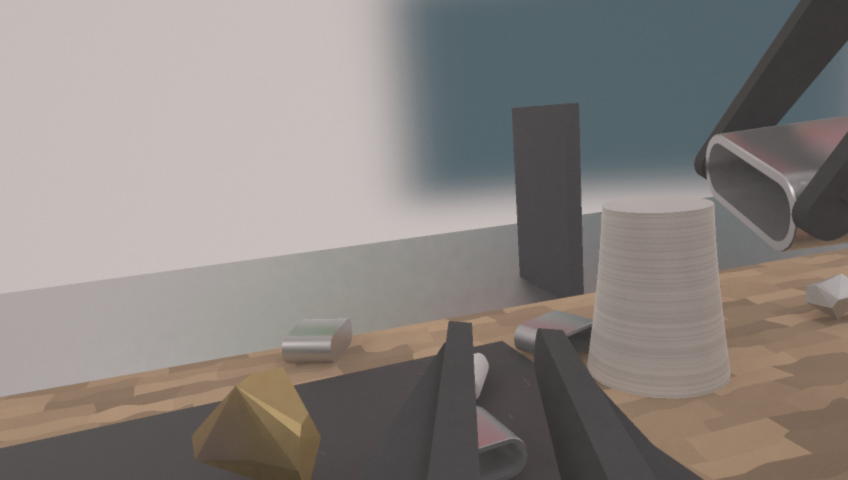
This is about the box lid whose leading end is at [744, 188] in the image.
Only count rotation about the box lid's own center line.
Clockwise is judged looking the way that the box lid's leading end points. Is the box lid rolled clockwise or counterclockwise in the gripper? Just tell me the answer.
Counterclockwise
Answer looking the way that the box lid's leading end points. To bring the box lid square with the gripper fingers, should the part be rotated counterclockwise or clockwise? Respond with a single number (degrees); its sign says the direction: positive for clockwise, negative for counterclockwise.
7
